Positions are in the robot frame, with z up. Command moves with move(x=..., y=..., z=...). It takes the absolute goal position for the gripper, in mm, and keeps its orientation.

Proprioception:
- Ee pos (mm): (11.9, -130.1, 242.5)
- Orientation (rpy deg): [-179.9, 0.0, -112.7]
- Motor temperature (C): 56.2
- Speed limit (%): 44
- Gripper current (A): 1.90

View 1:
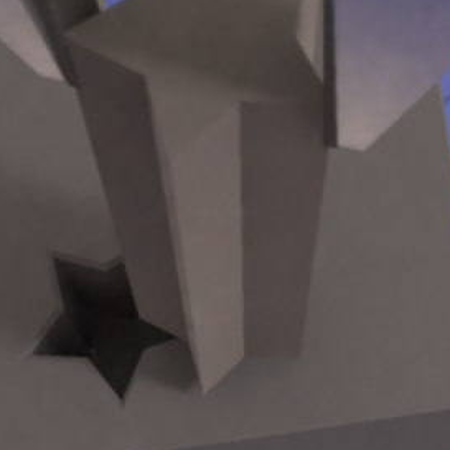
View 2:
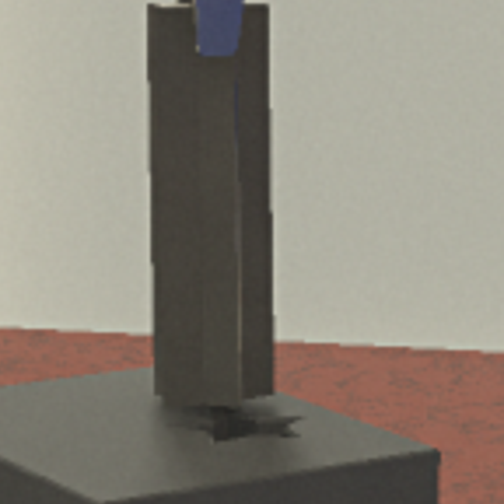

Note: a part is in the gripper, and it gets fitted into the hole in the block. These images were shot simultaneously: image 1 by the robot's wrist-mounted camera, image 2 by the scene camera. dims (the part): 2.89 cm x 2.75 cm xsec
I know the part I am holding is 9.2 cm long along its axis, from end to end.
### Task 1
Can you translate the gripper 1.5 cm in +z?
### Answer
move(x=11.9, y=-130.1, z=257.5)
